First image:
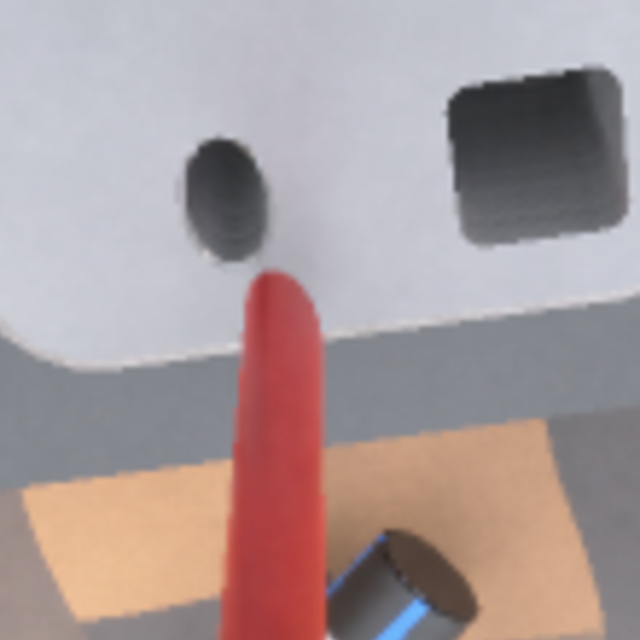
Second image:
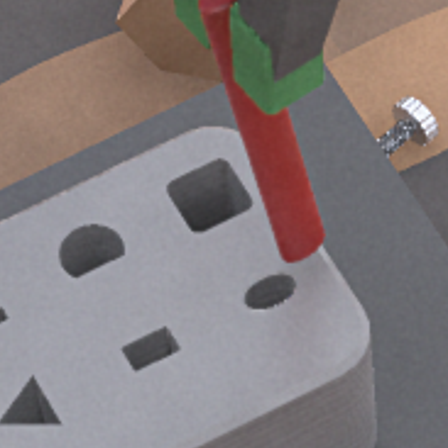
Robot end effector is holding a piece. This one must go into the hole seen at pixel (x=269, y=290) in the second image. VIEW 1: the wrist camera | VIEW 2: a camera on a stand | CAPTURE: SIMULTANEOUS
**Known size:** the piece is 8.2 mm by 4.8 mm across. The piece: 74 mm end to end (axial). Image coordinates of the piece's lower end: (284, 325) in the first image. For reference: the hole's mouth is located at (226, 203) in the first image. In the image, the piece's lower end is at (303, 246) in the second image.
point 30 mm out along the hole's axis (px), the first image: (216, 423)
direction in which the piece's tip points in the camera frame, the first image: [0.01, -0.47, 0.88]
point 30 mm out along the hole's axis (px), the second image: (257, 187)
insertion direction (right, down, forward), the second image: [0.07, 0.44, 0.90]
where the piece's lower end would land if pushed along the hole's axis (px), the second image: (304, 257)
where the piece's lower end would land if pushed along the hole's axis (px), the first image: (283, 302)
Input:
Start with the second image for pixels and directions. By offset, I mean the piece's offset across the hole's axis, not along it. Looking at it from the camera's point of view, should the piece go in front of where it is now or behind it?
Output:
front
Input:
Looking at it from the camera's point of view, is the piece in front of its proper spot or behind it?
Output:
behind
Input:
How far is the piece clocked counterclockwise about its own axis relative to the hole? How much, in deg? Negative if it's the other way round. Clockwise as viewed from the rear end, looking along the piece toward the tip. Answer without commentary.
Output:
+8
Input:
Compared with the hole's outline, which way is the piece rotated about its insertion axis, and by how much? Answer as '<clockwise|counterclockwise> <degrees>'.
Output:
counterclockwise 8
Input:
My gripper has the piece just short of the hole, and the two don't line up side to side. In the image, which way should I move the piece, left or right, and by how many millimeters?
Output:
Left, 6.0 mm
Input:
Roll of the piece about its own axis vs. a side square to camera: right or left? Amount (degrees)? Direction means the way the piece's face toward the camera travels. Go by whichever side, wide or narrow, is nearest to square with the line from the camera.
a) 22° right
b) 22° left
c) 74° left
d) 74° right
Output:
a
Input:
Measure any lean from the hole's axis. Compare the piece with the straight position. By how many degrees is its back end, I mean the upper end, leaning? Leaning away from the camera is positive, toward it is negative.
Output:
-2°
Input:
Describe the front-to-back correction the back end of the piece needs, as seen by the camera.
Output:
Leaning away from the camera
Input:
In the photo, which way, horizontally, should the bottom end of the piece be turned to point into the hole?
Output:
Left
